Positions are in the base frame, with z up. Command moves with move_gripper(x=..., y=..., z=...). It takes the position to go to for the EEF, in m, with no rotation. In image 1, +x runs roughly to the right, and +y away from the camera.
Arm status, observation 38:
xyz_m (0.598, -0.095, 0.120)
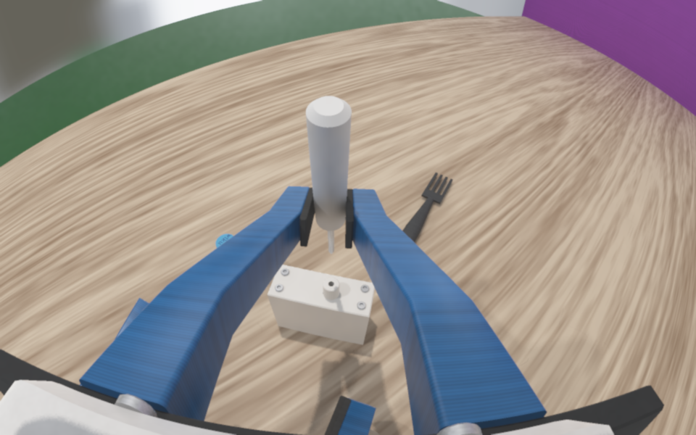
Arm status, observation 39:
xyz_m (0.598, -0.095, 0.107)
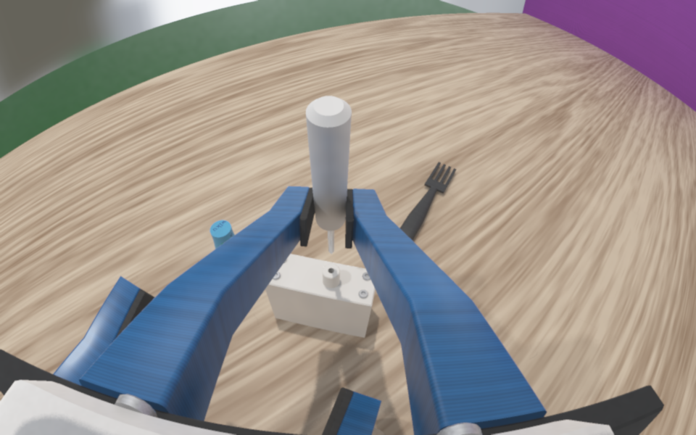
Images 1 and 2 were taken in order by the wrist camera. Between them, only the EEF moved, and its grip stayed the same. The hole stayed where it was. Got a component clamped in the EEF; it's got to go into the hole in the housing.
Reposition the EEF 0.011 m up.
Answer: move_gripper(x=0.598, y=-0.095, z=0.118)

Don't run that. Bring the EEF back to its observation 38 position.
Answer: move_gripper(x=0.598, y=-0.095, z=0.120)
